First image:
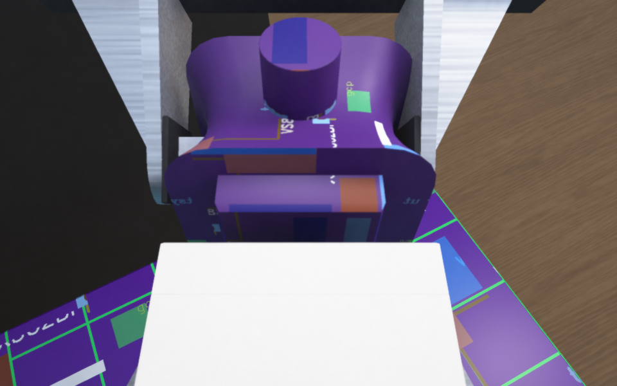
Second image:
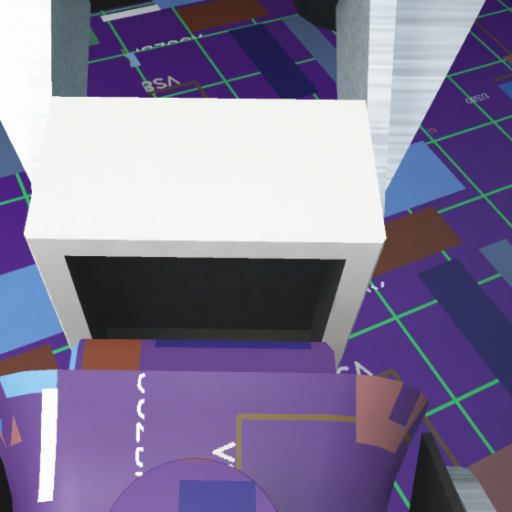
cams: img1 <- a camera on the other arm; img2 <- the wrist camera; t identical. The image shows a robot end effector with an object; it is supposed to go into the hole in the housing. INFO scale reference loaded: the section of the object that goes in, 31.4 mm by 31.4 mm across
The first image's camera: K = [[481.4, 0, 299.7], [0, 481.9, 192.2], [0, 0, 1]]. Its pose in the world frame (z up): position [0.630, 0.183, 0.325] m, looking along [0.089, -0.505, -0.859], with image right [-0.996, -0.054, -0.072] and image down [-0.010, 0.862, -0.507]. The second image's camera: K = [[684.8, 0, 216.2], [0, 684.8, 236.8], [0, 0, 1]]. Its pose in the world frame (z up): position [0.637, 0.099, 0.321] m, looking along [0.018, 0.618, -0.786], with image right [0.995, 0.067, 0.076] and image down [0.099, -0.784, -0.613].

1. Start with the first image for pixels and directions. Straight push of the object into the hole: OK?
Yes. It's lined up and straight, so guide it straight in.
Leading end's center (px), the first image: (300, 250)
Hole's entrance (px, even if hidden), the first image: (300, 295)
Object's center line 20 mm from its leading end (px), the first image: (300, 173)
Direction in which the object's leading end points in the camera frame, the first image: [0.00, 0.82, -0.57]
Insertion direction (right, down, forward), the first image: [0.00, 0.82, -0.57]
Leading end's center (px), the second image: (204, 386)
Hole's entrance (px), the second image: (206, 322)
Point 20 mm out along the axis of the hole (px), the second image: (203, 458)
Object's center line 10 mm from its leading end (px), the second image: (203, 458)
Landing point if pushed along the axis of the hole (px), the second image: (206, 322)
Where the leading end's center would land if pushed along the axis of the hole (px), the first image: (300, 295)

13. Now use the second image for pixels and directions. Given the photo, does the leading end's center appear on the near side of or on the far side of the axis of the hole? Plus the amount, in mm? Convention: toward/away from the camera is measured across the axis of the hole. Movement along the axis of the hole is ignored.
0.0 mm

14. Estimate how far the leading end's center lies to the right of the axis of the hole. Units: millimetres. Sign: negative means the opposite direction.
0.0
